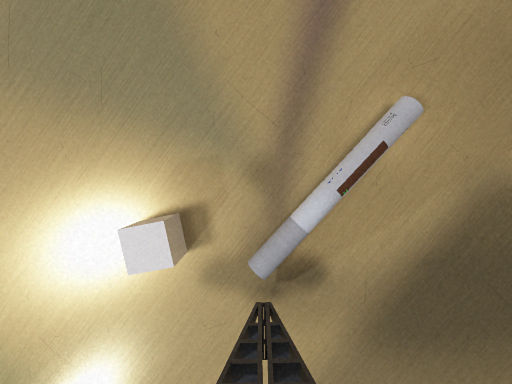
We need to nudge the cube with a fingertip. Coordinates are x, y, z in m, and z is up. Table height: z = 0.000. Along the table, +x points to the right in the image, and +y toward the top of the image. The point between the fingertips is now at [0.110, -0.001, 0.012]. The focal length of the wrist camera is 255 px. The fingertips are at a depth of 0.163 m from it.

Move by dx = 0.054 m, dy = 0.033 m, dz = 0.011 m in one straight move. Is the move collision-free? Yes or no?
Yes

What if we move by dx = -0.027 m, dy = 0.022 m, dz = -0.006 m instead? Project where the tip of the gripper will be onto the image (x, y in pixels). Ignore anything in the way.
[222, 269]

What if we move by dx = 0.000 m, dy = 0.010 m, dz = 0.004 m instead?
[264, 293]
